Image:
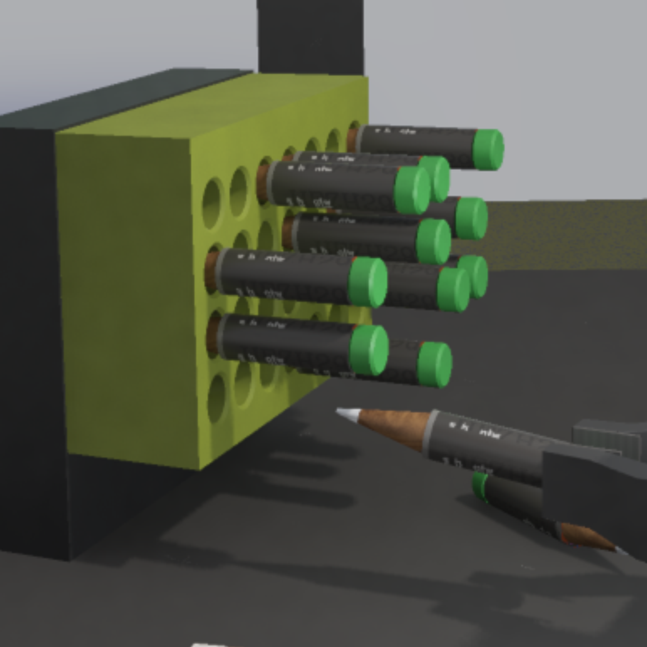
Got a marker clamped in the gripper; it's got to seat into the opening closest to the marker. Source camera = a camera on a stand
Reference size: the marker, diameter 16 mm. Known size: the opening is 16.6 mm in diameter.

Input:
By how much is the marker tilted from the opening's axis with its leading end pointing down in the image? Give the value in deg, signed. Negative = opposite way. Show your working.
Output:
Leading end at (337, 410)
50 mm back along its center line: (486, 448)
If it were straight, that would be at (485, 427)
The difference has a component of 20.7 px down in the image
At about 3.17 px/mm, that's 20.7 / 3.17 = 6.5 mm
Its rear end leans asin(6.5 / 50) = 7° that way, so its leading end points up in the image
So: -7
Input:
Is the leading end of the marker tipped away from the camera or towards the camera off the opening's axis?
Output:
towards
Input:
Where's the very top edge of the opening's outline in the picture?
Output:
(221, 374)
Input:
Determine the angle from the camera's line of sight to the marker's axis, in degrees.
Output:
76
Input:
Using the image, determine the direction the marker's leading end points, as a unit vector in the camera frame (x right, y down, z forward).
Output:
[-0.90, -0.19, 0.40]
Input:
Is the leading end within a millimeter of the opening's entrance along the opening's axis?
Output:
no
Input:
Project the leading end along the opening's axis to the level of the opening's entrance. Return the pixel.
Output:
(220, 397)
